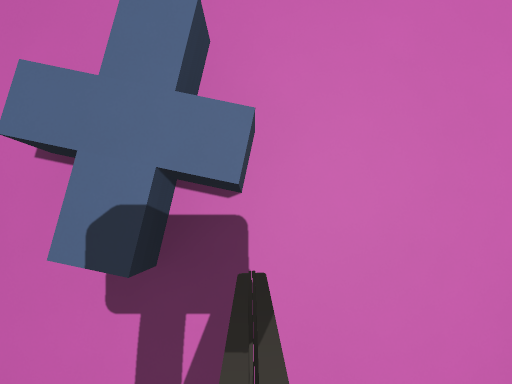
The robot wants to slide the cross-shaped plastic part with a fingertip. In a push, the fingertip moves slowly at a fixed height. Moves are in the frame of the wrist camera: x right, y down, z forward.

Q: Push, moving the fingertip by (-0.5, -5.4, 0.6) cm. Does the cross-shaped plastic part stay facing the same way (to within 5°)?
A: No.

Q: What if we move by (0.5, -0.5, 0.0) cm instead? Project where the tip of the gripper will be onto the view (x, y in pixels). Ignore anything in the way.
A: (268, 264)
